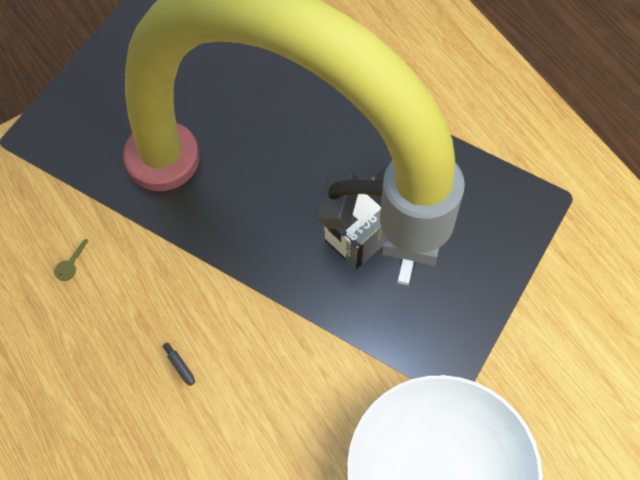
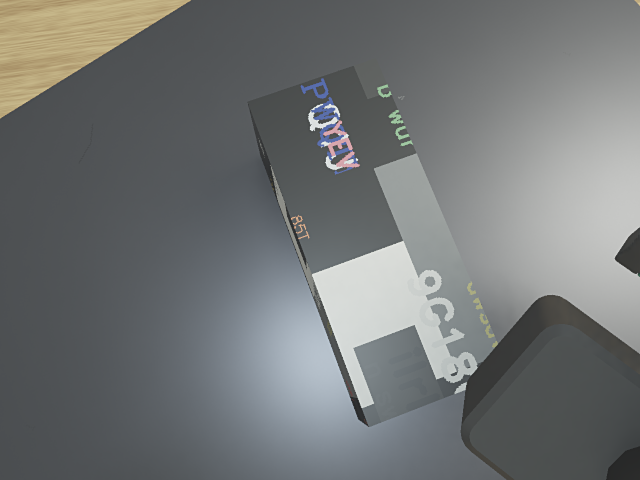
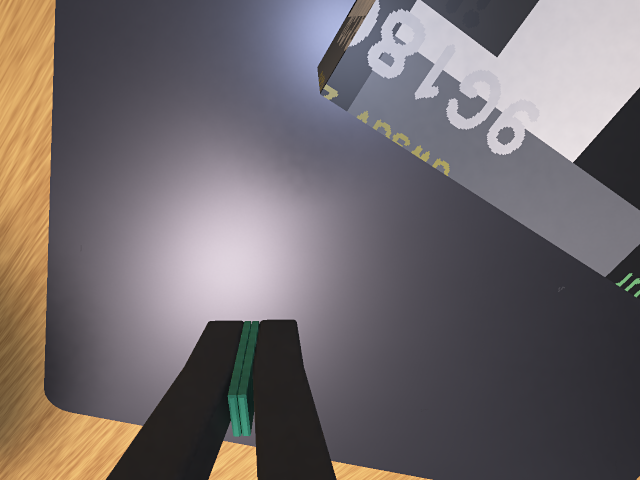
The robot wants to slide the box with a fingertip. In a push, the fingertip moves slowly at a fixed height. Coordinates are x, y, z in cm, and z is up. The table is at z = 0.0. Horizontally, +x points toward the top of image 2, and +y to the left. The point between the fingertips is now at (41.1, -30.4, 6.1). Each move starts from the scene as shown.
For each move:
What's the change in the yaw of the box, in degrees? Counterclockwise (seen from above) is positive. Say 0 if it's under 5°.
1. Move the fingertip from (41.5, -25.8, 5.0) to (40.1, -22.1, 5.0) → -23
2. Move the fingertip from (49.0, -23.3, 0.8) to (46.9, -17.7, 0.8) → 31
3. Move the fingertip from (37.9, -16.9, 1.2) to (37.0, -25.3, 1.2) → 34
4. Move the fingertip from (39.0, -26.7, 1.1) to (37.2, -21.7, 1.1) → -34
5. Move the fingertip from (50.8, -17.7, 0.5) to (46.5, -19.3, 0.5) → 0
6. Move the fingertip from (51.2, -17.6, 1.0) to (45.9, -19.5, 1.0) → 0
